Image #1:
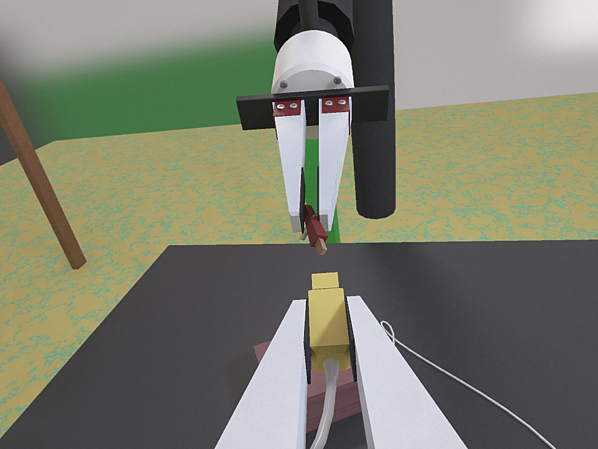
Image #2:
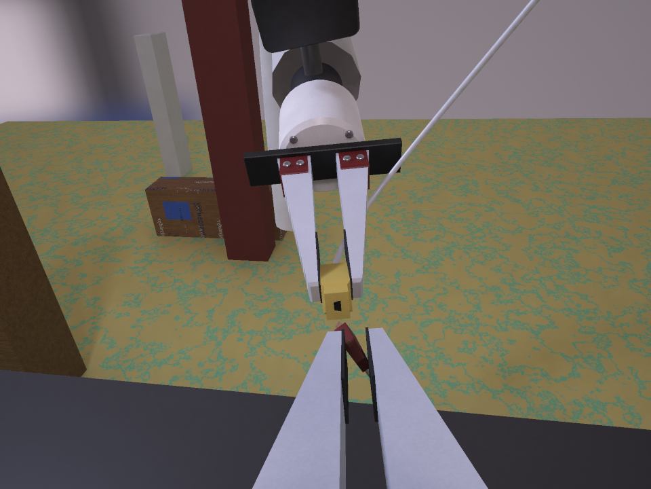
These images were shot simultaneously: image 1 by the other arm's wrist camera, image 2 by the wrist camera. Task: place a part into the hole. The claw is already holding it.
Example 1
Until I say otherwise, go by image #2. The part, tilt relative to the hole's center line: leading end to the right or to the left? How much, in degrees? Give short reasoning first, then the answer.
Leading end at [339, 326]
30 mm back along its center line: [362, 362]
If it were straight, that would be at [343, 368]
The difference has a component of 19.2 px to the right
At about 2.99 px/mm, that's 19.2 / 2.99 = 6.4 mm
Its back end leans asin(6.4 / 30) = 12° that way, so its leading end points to the left
So: left, 12°
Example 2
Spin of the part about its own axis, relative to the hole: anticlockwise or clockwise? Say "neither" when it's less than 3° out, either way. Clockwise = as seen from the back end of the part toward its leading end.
anticlockwise
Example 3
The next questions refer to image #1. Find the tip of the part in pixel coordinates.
[323, 252]
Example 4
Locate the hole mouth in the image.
[325, 283]
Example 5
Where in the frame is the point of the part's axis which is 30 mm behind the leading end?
[307, 210]
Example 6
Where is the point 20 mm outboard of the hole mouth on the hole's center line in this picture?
[323, 249]
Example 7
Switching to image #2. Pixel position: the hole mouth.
[337, 306]
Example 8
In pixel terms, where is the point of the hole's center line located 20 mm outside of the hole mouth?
[339, 327]
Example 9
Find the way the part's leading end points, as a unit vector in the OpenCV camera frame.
[-0.22, -0.24, 0.95]
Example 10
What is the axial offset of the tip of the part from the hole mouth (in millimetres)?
18.7 mm
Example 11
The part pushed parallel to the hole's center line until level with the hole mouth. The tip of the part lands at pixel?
[337, 307]
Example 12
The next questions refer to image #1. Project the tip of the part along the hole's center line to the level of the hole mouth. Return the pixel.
[325, 283]
